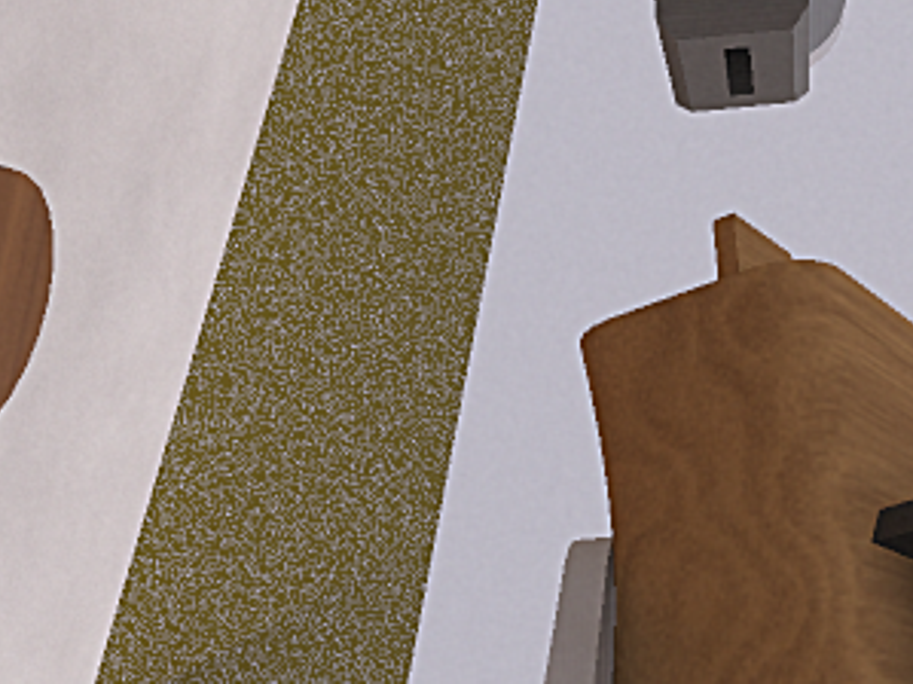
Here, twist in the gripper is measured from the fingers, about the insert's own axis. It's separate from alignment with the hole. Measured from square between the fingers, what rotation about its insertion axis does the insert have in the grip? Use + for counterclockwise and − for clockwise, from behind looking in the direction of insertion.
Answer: 26.1°
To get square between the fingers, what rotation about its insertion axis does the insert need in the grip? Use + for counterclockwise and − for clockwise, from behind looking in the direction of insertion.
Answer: -26.1°
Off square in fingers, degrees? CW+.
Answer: -26.1°
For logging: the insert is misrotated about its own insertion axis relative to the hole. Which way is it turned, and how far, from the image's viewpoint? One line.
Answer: counterclockwise 25.6 degrees
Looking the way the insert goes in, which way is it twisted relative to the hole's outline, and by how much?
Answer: Counterclockwise, 25.6°
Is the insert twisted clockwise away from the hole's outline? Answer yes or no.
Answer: No
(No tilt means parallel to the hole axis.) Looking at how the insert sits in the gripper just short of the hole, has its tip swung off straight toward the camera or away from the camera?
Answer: Its tip has swung 10.0° away from the camera.
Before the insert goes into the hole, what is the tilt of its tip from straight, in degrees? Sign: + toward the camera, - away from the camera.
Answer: -10.0°
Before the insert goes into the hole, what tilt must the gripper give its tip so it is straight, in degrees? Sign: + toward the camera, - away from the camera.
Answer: +10.0°
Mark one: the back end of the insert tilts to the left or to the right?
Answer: right
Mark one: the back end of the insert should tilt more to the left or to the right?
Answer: left
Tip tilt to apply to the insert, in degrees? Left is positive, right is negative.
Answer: -1.8°
